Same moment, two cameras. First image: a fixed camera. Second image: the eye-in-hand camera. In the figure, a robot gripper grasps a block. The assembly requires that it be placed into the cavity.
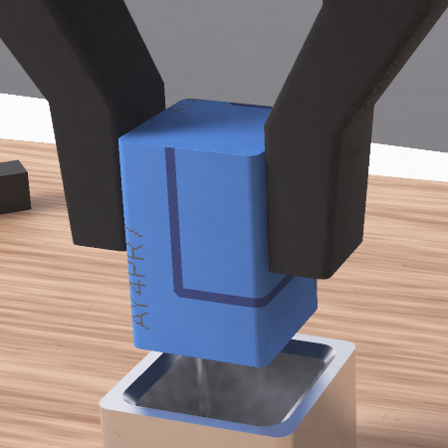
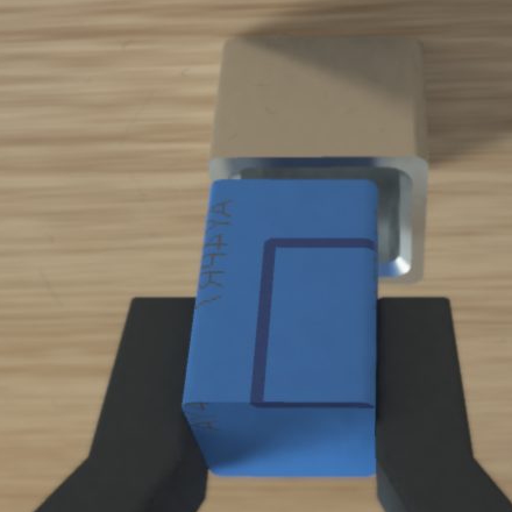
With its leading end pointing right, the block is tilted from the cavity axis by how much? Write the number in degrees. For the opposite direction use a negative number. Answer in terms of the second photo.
0
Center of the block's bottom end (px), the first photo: (228, 325)
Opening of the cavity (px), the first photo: (232, 373)
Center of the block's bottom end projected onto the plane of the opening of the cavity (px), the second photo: (301, 204)

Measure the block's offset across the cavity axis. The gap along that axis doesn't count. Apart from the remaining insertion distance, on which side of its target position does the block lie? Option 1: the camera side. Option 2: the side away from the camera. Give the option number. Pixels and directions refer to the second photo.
1

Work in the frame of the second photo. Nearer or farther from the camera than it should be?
nearer
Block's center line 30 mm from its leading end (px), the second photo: (287, 431)
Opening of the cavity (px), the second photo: (324, 227)
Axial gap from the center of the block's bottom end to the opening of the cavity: 0.48 cm
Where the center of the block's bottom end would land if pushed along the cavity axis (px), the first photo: (229, 354)
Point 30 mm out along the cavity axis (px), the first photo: (223, 181)
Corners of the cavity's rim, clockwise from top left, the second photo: (236, 176), (400, 175), (400, 270), (258, 271)
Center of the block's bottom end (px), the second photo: (300, 231)
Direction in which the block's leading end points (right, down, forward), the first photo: [-0.01, 0.94, 0.34]

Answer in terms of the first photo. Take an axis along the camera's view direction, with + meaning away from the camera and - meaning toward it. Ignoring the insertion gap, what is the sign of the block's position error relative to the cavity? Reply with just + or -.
+

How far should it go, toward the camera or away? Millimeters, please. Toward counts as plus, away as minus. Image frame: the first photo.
+5.8 mm

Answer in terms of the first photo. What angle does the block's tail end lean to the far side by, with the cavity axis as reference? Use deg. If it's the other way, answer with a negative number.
0

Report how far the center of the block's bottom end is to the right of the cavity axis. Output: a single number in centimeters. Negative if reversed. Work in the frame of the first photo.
-0.03
